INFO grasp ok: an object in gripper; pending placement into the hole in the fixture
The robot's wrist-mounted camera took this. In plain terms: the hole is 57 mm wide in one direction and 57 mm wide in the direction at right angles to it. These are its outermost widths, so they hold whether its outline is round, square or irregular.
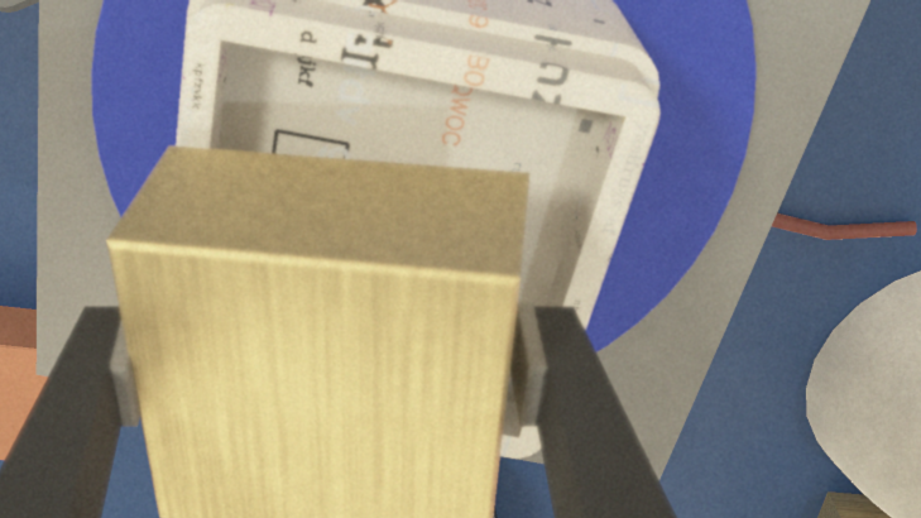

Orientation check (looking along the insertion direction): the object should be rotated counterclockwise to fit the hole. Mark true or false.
False

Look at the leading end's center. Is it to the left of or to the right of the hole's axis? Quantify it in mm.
Left, 5 mm

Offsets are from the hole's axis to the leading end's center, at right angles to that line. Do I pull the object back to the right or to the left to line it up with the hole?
right

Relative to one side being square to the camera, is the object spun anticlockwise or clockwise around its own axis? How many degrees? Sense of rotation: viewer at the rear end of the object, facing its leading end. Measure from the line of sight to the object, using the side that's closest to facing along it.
Anticlockwise, 14°

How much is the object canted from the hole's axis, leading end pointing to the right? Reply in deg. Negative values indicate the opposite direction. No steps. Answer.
6

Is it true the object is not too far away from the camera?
No

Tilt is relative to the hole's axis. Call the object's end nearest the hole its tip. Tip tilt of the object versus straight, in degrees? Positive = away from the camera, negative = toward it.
-7°
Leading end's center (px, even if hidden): (347, 304)
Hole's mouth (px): (385, 259)
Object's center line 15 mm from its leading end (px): (328, 366)
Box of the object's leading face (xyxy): [175, 147, 524, 438]
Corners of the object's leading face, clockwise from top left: (175, 147), (524, 174), (496, 438), (209, 405)
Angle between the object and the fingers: 11°
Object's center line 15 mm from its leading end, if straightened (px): (341, 357)
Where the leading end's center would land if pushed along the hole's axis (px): (350, 285)
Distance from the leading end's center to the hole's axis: 7 mm
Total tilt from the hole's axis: 10°
